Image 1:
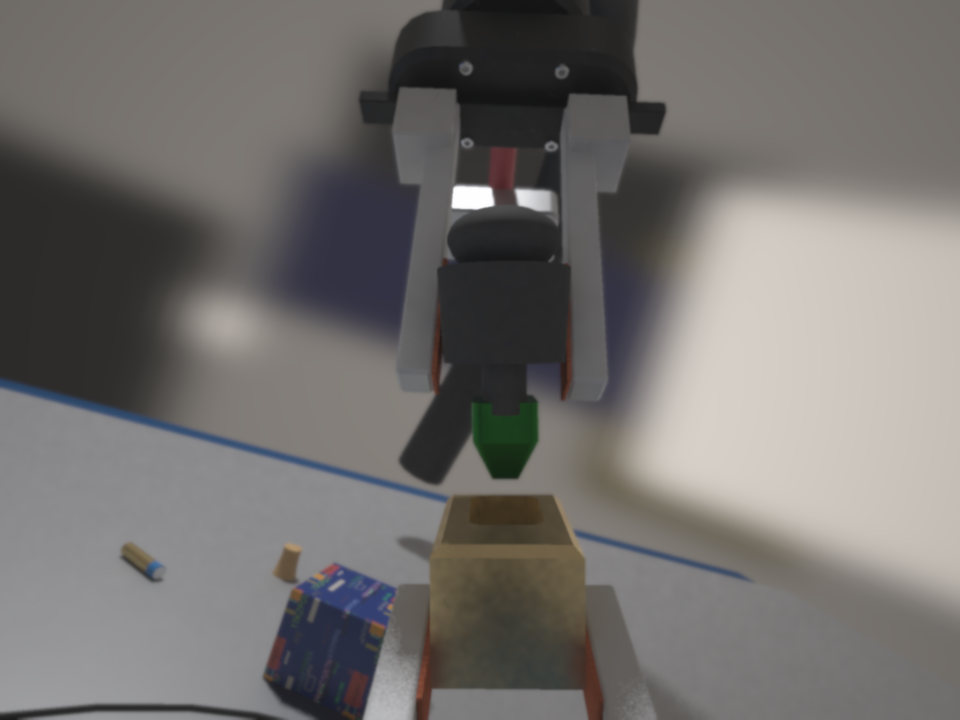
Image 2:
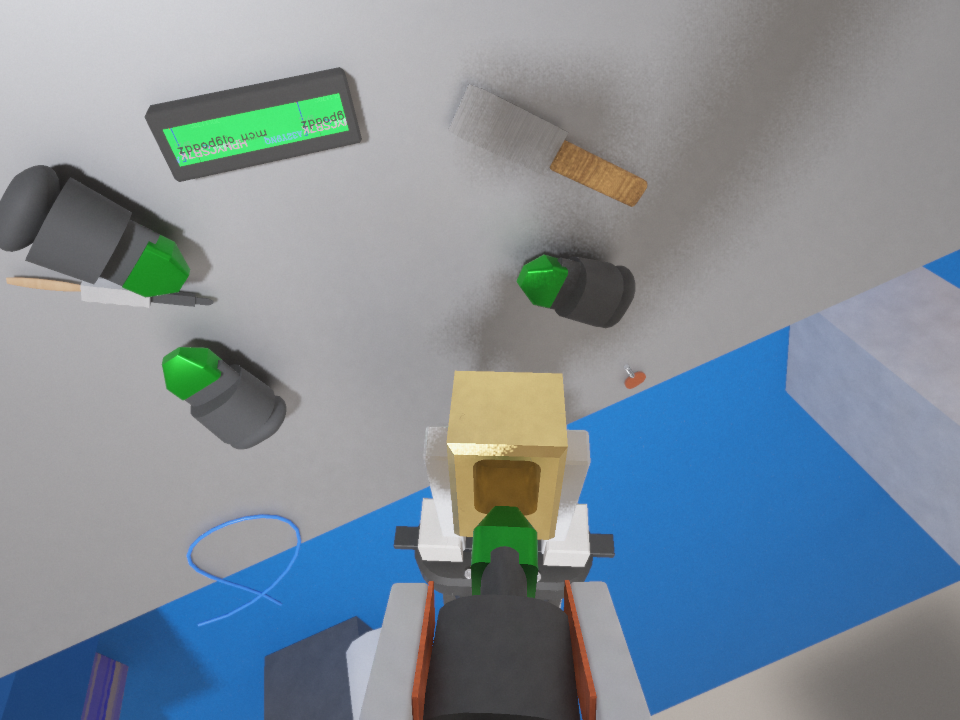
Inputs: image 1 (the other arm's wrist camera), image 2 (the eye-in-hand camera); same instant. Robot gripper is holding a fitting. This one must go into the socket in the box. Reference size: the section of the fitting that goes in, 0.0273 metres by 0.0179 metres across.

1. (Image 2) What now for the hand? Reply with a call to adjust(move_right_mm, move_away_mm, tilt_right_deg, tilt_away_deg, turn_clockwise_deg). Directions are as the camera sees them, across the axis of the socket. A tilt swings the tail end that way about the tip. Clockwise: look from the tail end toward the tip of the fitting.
adjust(0.0, 0.0, 0, 0, 0)

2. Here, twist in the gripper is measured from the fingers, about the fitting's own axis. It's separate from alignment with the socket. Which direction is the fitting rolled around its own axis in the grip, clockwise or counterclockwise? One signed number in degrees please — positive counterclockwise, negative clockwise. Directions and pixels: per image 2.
0
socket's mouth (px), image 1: (505, 509)
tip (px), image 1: (505, 475)
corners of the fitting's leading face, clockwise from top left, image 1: (491, 470), (517, 470), (519, 479), (491, 479)
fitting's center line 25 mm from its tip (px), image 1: (504, 388)
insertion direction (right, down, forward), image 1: [0.00, 1.00, 0.02]
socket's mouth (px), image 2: (506, 489)
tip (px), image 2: (505, 516)
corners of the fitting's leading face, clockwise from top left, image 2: (493, 505), (518, 506), (517, 526), (493, 525)
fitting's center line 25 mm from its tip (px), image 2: (503, 597)
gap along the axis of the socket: 9.9 mm
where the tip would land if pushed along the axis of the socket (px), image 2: (506, 489)
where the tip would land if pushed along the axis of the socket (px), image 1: (505, 509)
